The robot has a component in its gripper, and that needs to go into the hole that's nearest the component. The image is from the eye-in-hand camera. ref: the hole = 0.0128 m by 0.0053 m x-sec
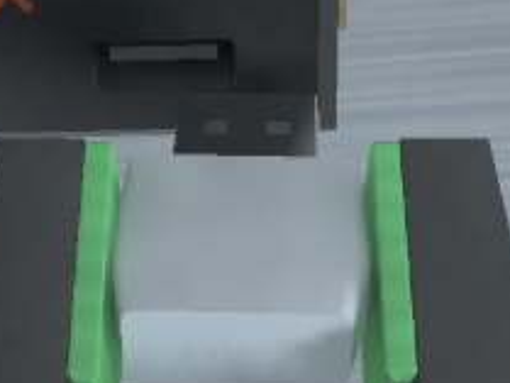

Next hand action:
Move the component 7.7 mm left and 2.8 mm to the near side. Then slide it straight in.
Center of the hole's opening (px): x=163, y=66
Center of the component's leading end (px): x=248, y=113
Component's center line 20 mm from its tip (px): x=241, y=256
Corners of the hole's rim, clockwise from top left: x=89, y=42, x=234, y=38, x=236, y=89, x=94, y=93
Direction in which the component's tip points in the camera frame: [0.03, -0.57, 0.82]
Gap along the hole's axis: 2.8 mm
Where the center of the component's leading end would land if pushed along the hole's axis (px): x=248, y=96
